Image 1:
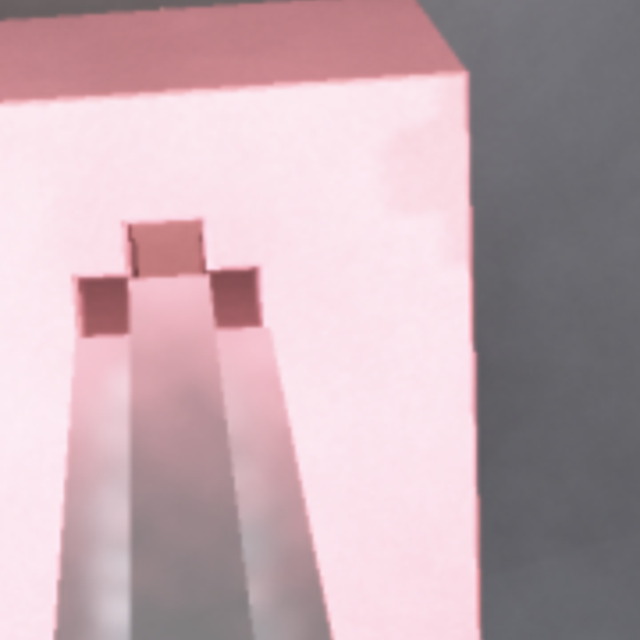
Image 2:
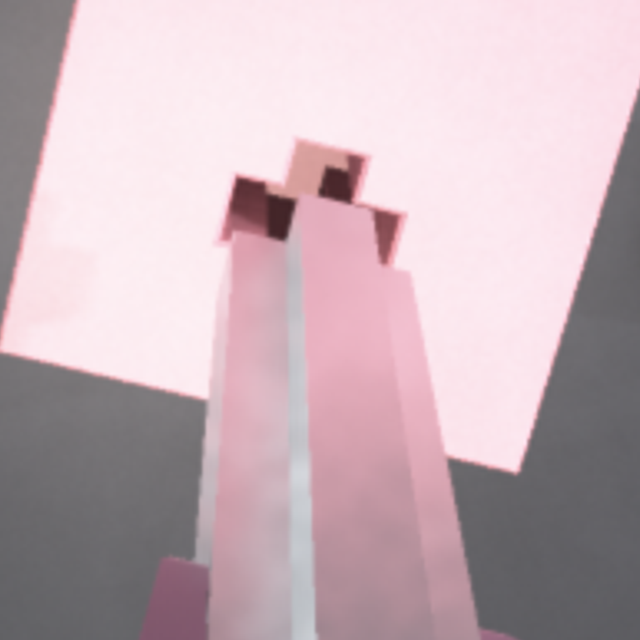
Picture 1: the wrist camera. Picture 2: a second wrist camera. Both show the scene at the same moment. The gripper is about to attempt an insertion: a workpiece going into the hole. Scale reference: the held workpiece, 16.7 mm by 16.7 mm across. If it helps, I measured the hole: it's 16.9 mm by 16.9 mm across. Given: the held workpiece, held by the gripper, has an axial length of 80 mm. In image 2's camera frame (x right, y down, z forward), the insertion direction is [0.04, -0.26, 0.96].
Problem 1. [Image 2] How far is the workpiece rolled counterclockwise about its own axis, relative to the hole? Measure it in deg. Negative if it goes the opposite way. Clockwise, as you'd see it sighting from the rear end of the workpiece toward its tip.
0.0
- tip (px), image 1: (174, 369)
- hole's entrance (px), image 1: (171, 310)
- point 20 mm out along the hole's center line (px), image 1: (175, 387)
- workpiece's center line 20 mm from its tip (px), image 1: (180, 461)
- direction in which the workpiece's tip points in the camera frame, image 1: [0.04, -0.26, 0.96]
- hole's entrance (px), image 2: (309, 229)
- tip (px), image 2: (313, 284)
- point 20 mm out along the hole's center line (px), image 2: (314, 301)
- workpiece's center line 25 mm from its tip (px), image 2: (318, 395)
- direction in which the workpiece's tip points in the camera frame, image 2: [0.05, -0.27, 0.96]
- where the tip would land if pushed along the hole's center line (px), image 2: (309, 228)
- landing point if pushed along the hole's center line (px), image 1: (171, 310)
